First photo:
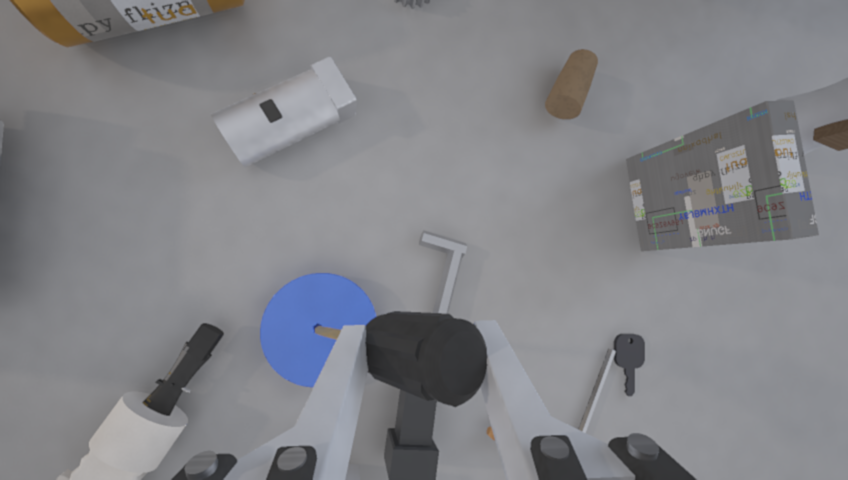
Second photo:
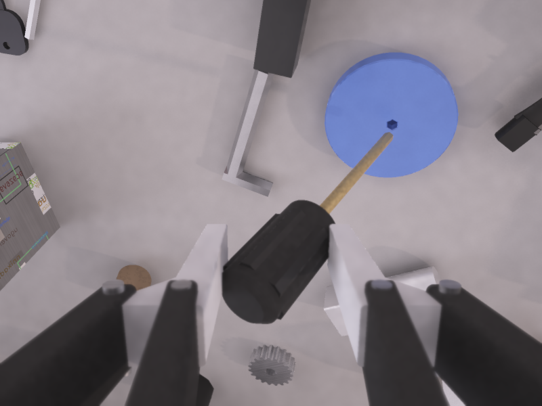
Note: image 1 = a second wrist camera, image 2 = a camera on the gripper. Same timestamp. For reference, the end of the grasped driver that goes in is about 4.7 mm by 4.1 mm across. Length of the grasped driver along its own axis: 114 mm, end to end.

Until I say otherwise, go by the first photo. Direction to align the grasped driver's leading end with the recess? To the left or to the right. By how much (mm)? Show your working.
Leading end at (318, 330), recess at (317, 328)
Gap along the axis ≈ 10.7 mm
Pushed straight in, it lands at (320, 327)
Its miss has a component of 2.8 px to the right
Scale that way ≈ 1.92 px/mm
Offset = 2.8 / 1.92 = 1.5 mm
Answer: left, 1.5 mm
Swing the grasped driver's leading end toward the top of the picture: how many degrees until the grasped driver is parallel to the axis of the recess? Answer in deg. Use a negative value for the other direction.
+3
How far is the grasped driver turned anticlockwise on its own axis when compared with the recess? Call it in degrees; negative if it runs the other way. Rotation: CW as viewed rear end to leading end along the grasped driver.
-6
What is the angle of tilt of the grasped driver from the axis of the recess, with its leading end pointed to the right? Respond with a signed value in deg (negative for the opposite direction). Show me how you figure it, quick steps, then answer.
Leading end at (318, 330)
50 mm back along its center line: (358, 339)
If it were straight, that would be at (309, 350)
The difference has a component of 49.1 px to the right
At about 2.68 px/mm, that's 49.1 / 2.68 = 18.3 mm
Its rear end leans asin(18.3 / 50) = 21° that way, so its leading end points to the left
Answer: -21
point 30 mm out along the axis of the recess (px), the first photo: (312, 338)
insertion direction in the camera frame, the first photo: [-0.22, 0.08, 0.97]
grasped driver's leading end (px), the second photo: (389, 136)
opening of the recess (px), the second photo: (392, 125)
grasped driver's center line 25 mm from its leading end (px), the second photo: (366, 161)
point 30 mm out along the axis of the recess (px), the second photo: (393, 156)
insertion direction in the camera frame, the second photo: [0.20, -0.57, 0.79]
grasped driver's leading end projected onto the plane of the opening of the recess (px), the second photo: (388, 125)
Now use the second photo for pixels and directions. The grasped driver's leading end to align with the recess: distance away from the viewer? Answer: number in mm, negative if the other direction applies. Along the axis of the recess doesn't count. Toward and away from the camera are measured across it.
-0.3
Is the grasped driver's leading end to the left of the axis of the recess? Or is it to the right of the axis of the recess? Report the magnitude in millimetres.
left, 1.6 mm
